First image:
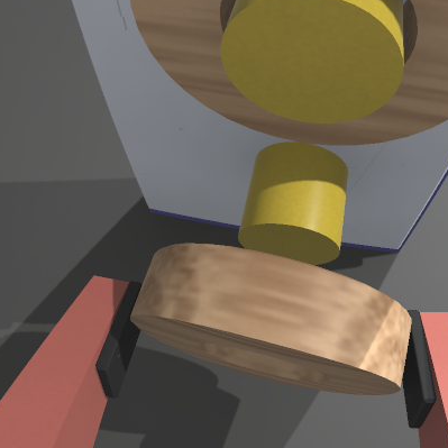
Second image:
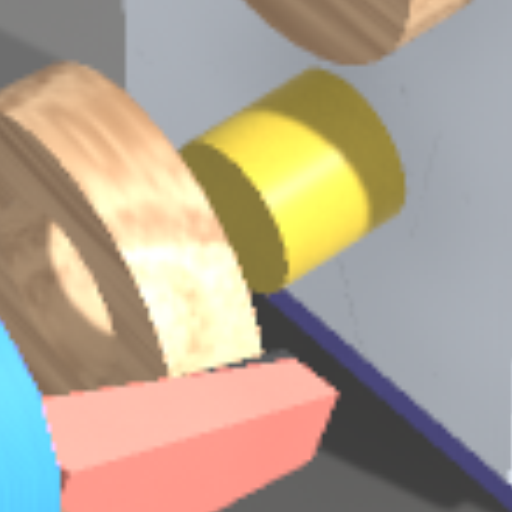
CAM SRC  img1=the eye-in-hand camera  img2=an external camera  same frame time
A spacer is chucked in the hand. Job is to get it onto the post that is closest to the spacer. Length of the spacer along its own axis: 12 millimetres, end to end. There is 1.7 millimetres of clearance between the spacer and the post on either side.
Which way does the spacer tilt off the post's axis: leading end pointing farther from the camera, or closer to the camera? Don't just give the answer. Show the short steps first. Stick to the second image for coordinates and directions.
Leading end at [146, 246]
10 mm back along its center line: [74, 285]
If it were straight, that would be at [78, 289]
The difference has a component of 2.2 px farther from the camera
At about 3.56 px/mm, that's 2.2 / 3.56 = 0.6 mm
Its rear end leans asin(0.6 / 10) = 3° that way, so its leading end points closer to the camera
Final answer: closer
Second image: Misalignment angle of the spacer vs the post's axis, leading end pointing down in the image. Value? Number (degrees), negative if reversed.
+4
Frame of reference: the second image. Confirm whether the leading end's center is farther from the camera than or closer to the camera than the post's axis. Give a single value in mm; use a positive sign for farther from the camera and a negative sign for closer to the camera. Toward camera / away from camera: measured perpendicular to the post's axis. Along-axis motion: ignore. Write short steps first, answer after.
The second image: leading end at [146, 246], post at [231, 218]
The first image: leading end at [279, 301], post at [288, 246]
Let g be the gap along the axis, d the offset away from the second image's camera, and s the offset downward in the second image
s ≈ -2.4 mm
In the second image it looks 10.0 mm out along the axis: 0.9 g + 0.43 d = 10.0
In the first image it looks 0.0 mm across the axis (right is positive): -0.56 d + 0.83 s = 0.0
Solving: g = 12.8 mm, d = -3.6 mm
Final answer: -3.6
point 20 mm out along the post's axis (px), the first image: [272, 343]
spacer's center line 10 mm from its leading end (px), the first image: [265, 353]
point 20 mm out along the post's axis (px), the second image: [98, 301]
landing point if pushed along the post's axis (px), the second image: [231, 193]
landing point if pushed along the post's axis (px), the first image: [290, 238]
